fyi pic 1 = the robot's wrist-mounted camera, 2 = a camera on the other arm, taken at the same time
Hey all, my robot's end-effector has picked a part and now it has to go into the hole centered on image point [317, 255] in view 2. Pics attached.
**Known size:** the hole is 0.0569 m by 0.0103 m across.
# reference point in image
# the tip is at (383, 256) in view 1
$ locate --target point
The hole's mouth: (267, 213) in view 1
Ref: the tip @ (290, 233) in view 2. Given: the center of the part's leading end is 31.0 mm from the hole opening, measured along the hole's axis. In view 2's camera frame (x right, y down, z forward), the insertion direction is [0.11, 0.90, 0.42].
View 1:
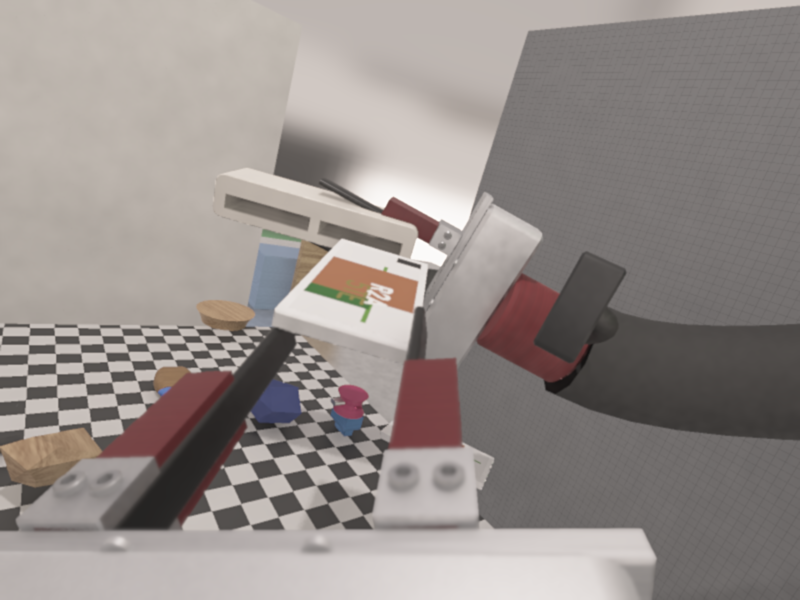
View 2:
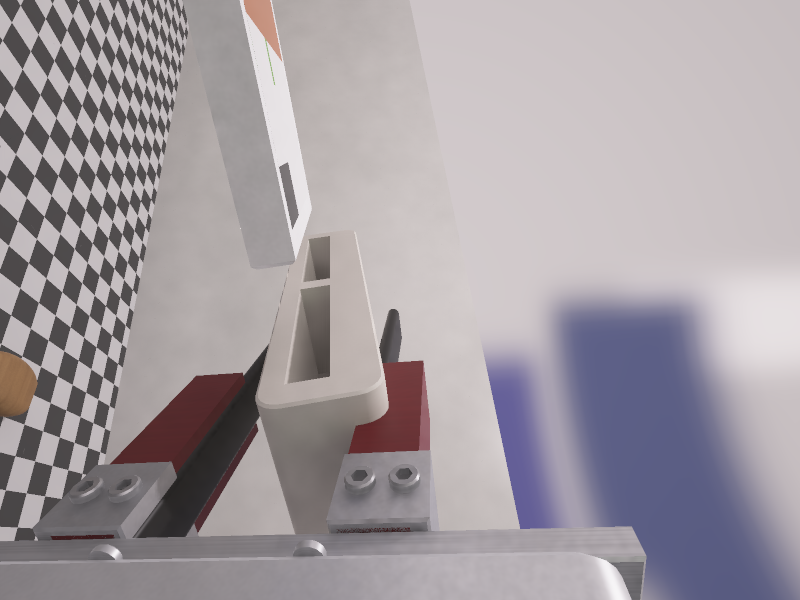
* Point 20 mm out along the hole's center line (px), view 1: (256, 218)
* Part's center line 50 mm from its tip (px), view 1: (370, 283)
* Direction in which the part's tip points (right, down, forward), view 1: [0.10, -0.36, 0.93]
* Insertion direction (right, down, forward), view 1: [0.05, -0.37, 0.93]
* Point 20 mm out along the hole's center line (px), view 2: (308, 207)
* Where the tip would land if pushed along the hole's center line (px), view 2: (316, 355)
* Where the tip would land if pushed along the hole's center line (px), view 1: (386, 244)

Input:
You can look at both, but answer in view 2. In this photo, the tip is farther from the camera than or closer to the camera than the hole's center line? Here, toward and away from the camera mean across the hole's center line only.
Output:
Closer

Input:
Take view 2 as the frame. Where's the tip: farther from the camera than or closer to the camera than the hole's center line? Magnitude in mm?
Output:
Closer, 81.3 mm

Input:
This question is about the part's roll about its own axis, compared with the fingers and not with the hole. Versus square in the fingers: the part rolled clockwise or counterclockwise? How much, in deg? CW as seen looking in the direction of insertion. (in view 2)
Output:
Clockwise, 22 degrees

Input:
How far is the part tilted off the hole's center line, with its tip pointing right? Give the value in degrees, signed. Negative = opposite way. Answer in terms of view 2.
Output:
0

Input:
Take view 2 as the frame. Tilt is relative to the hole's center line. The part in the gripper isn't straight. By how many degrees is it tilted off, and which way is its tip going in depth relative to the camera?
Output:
3°, tip toward the camera

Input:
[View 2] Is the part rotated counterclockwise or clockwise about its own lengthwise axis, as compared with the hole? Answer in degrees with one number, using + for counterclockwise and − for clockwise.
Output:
0
